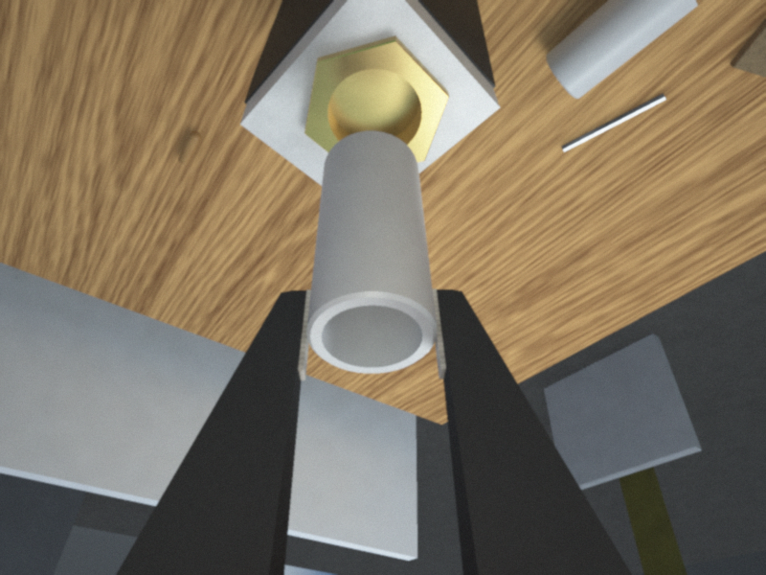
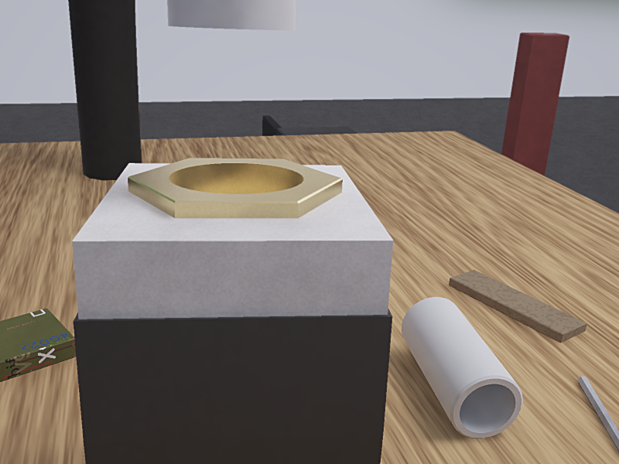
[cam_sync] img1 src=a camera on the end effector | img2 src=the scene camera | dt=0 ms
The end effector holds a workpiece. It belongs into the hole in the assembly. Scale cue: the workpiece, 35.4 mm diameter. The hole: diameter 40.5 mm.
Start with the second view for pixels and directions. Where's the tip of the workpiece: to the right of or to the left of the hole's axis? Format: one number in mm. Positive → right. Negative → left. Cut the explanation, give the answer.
-1.3
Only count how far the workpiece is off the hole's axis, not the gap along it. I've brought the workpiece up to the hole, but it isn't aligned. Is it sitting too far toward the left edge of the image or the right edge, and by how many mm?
The left edge, 1.3 mm
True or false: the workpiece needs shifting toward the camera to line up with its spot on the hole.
False
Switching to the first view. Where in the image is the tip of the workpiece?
(371, 173)
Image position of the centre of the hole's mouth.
(375, 115)
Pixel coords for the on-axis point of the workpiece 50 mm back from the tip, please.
(371, 267)
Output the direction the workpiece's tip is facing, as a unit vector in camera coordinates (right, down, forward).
[-0.02, -0.73, 0.68]
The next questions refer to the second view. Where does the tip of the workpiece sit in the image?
(232, 27)
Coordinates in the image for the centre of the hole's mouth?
(237, 177)
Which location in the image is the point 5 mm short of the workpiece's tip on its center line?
(232, 9)
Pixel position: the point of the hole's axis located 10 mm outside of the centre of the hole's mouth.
(237, 144)
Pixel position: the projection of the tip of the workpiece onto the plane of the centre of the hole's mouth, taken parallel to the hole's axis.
(232, 178)
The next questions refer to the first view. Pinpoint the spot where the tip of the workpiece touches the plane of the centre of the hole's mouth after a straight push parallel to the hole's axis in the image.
(370, 115)
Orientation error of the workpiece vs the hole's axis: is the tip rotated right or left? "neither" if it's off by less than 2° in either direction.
neither
